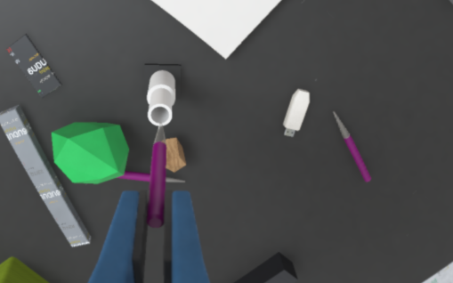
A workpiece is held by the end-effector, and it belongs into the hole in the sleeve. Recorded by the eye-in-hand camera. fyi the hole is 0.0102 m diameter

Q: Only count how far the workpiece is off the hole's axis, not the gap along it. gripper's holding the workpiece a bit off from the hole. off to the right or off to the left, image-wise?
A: to the right

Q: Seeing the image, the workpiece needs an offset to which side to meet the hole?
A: The left

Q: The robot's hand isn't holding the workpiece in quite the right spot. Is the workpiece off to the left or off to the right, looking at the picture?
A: It's off to the right.
